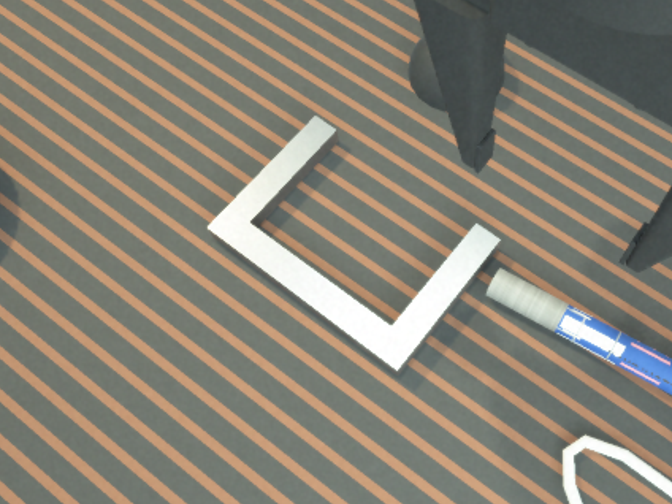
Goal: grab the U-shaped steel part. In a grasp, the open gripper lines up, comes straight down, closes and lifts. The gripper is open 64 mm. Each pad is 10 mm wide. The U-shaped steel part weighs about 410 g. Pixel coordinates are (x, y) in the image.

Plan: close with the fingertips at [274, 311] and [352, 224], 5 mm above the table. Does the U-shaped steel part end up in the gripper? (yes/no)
yes
